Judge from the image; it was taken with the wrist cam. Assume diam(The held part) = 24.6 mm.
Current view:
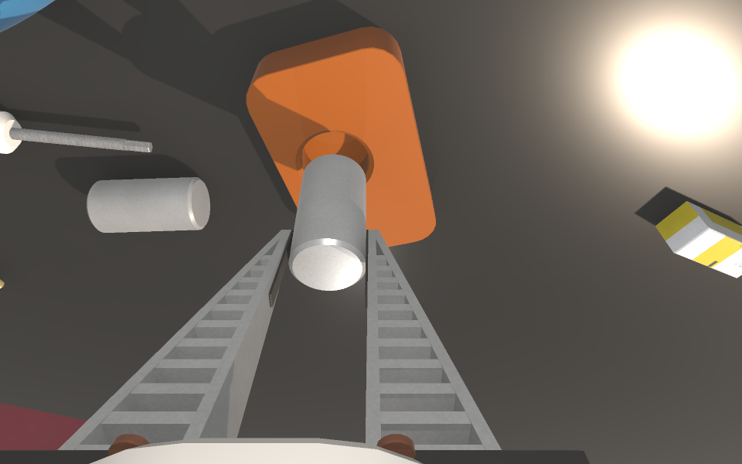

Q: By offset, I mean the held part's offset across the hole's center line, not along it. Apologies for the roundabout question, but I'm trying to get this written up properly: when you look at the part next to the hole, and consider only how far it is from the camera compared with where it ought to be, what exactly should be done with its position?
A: Move it farther from the camera
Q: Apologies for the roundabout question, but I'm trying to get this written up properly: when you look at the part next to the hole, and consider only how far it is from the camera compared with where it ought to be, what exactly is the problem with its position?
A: It's too close to the camera
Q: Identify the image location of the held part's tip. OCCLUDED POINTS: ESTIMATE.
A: [334, 178]
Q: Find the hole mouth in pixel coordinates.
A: [334, 164]
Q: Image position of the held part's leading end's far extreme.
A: [332, 200]
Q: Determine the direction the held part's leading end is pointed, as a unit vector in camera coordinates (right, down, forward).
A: [-0.01, -0.70, 0.72]
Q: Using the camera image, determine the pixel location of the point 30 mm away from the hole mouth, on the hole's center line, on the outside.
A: [331, 212]
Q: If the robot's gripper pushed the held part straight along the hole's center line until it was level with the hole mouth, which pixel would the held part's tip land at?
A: [335, 160]
